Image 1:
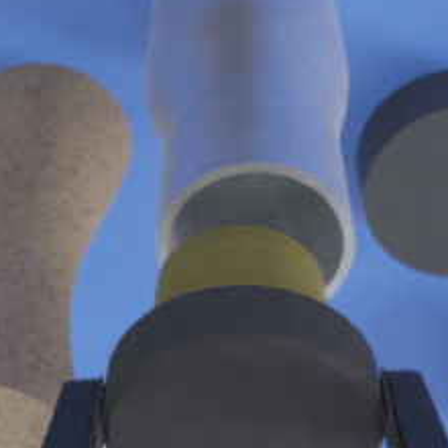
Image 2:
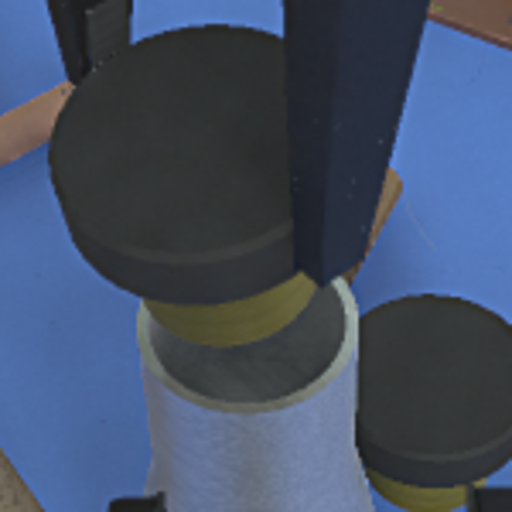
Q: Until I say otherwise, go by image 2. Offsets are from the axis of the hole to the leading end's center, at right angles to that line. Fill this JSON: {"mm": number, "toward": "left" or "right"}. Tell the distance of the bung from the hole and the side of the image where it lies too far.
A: {"mm": 2.2, "toward": "left"}

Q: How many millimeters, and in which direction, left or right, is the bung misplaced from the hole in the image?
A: 2.2 mm, left

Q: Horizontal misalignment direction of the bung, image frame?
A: left

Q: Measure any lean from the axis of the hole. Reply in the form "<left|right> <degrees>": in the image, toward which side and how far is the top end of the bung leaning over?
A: left 5

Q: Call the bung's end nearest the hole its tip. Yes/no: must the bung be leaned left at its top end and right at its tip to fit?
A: no

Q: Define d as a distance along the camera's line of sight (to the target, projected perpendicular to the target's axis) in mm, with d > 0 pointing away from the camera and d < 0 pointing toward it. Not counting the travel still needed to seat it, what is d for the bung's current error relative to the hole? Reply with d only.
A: 1.7

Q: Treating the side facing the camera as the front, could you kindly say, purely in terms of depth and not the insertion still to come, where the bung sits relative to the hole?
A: Behind it

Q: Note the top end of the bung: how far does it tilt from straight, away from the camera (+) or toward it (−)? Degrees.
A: -4°
